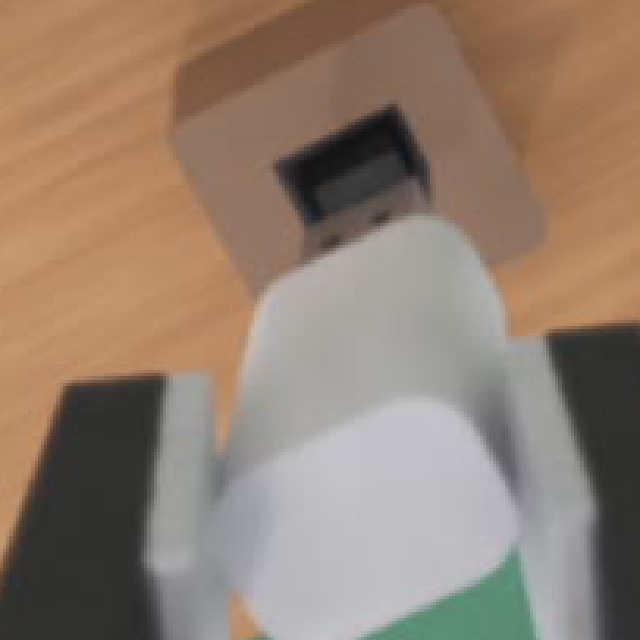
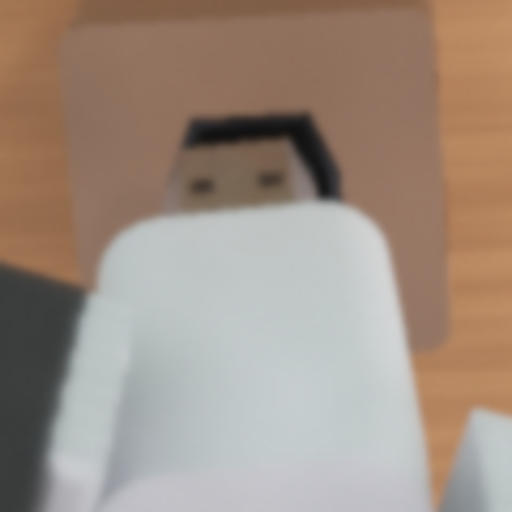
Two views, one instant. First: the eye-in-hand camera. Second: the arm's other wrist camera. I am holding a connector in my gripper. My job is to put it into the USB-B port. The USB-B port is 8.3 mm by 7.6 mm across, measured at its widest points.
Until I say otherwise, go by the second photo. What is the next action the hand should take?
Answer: Swing the connector's back end 6° left and 3° to the near side, pivoting on its tip. Shift the connector 0.6 mm right and 1.6 mm to the far side. Then push it straight in.
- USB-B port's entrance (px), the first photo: (362,187)
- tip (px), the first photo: (385,249)
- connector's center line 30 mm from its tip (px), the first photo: (369,450)
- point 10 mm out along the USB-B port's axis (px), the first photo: (373,239)
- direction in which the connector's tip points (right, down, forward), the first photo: [-0.02, -0.17, 0.99]
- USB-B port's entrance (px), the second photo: (255,191)
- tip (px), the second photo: (240,207)
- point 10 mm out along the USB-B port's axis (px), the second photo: (243,250)
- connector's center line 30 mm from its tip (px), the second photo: (258,479)
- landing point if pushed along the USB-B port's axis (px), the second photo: (250,162)
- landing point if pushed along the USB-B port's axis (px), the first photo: (374,206)
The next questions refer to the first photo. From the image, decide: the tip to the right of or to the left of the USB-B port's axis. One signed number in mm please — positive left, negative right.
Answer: -0.6
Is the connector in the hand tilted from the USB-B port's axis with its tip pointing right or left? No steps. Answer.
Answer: right
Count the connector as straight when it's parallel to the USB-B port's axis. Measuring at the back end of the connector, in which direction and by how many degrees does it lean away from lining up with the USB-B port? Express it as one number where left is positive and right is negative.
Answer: +6°
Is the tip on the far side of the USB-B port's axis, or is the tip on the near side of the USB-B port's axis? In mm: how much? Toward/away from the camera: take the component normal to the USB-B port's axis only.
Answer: far side, 1.6 mm
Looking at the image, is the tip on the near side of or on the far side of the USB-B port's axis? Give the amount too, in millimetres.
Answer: far side, 1.6 mm
